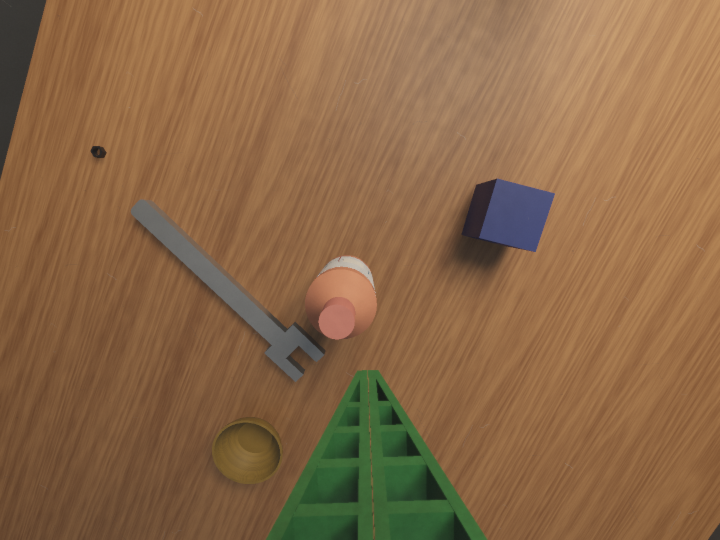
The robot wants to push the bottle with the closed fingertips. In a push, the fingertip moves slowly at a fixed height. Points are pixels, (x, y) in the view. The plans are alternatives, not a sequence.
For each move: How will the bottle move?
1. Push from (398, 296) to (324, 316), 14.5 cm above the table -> It starts to tip over.
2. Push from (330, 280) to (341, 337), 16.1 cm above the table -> It starts to tip over.
